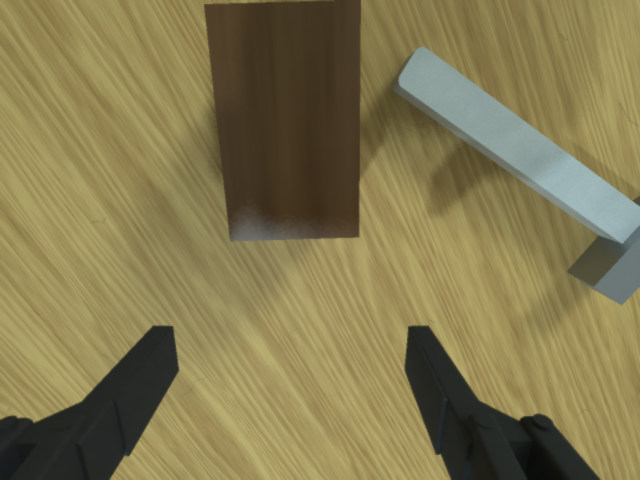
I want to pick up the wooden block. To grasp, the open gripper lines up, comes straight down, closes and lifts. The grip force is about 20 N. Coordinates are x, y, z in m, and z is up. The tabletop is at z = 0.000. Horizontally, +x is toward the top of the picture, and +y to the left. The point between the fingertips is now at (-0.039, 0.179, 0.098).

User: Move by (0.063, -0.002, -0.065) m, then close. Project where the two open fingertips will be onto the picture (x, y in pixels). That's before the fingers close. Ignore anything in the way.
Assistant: (212, 174) and (388, 175)

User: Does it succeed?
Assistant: Yes.

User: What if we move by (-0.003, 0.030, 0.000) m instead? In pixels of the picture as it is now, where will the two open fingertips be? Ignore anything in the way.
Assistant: (105, 355) and (334, 354)

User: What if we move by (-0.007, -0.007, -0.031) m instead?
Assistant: (216, 322) and (403, 322)
